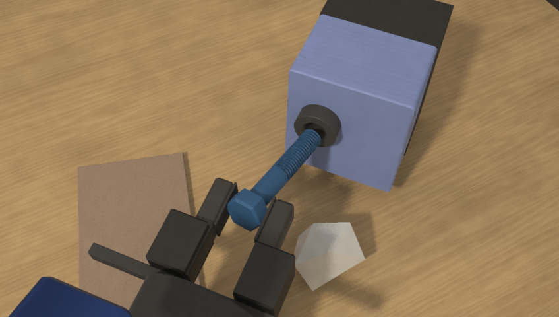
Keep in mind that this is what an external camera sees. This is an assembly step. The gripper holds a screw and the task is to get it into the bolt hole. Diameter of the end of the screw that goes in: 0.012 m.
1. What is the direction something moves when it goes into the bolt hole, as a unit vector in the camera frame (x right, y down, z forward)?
[0.38, -0.74, 0.56]
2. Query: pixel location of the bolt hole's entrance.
(314, 132)
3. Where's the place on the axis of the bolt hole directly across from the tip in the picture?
(312, 135)
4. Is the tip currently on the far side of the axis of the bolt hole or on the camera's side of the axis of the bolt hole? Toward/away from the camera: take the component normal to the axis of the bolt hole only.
Far side
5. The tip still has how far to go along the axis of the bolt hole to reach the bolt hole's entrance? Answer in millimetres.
3 mm
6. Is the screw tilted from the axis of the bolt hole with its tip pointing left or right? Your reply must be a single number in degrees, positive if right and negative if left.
11.5
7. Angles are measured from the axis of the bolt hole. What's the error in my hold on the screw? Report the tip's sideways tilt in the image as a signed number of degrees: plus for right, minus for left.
11.5°
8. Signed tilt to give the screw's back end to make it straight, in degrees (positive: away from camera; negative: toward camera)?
+7.1°
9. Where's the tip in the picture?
(312, 137)
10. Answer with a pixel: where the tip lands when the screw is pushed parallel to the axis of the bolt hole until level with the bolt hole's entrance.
(314, 134)
